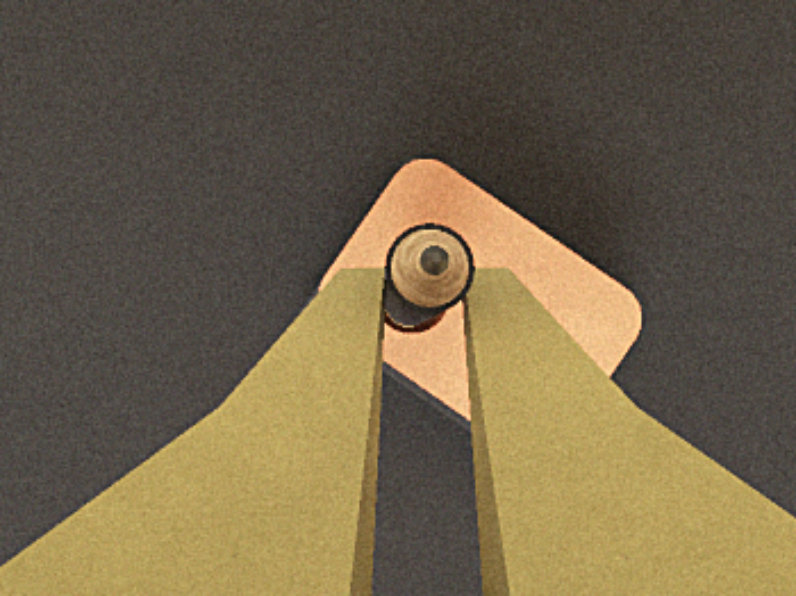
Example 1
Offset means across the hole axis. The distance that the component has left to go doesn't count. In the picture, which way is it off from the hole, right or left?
left
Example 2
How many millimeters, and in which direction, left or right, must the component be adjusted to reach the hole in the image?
0.8 mm, right
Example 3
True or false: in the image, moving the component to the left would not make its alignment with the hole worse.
False
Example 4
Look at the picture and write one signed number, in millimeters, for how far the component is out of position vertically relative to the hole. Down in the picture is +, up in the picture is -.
+1.9 mm
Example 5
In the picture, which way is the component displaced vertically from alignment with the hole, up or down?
Down
